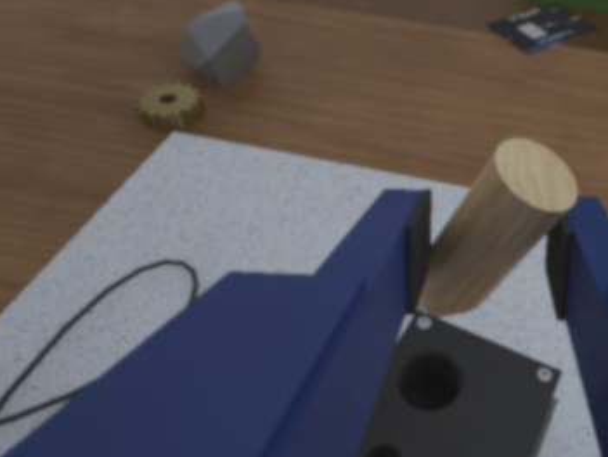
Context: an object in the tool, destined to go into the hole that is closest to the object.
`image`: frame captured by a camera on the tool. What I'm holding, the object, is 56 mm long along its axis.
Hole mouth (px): [430, 379]
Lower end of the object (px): [436, 300]
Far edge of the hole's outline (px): [431, 352]
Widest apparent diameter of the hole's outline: 63 px
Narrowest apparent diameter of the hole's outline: 57 px
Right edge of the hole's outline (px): [461, 380]
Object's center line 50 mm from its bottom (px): [522, 191]
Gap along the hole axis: 46.7 mm
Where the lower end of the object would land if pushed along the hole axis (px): [431, 380]
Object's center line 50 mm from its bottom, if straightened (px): [444, 166]
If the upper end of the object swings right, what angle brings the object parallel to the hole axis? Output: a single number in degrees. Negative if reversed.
-21
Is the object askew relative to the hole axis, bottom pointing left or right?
Left
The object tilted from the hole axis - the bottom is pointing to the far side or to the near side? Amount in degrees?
Far side, 4°
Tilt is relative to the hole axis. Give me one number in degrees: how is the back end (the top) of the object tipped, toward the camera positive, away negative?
+4°
